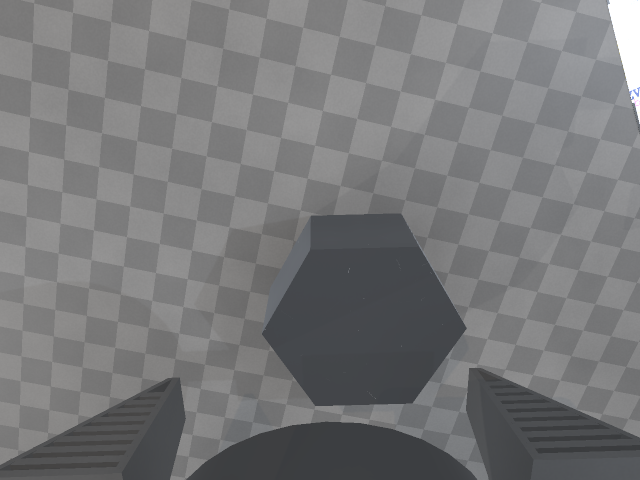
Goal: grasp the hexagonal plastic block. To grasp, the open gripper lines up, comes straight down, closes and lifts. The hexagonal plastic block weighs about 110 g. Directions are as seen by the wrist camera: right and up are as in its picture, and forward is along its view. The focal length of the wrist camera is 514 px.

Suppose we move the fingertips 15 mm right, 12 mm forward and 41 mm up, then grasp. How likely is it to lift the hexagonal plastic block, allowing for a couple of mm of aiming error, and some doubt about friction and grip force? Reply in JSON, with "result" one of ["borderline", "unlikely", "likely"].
{"result": "borderline"}
